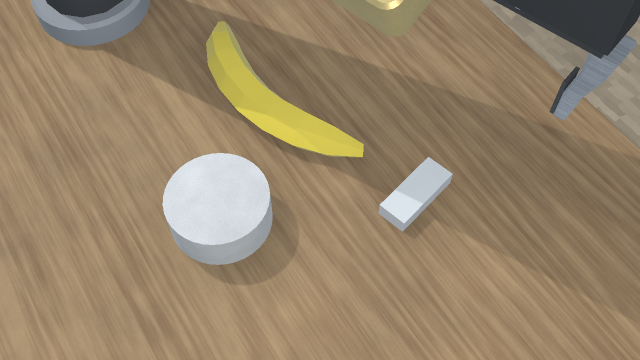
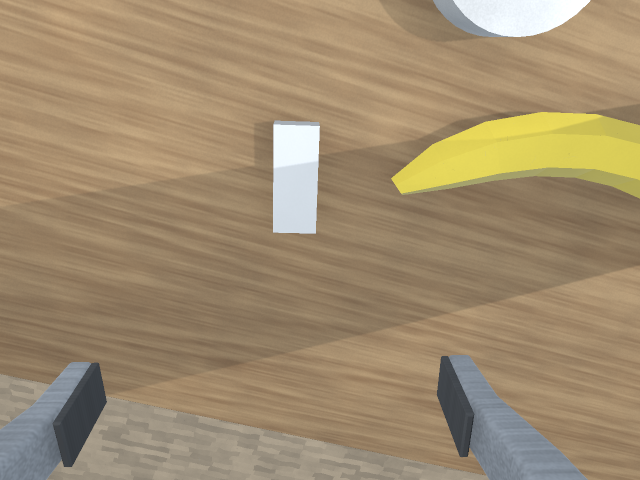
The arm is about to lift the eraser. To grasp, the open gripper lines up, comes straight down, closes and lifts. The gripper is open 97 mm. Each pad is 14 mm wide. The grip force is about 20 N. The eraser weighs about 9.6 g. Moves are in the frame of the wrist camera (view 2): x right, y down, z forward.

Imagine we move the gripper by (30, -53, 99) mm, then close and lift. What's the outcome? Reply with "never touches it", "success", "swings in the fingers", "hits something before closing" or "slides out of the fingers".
success

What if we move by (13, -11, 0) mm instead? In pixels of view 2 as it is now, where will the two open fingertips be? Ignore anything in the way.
(148, 344) and (482, 338)

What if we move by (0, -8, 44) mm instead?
(155, 326) and (410, 322)

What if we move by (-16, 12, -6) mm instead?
(34, 431) and (384, 423)
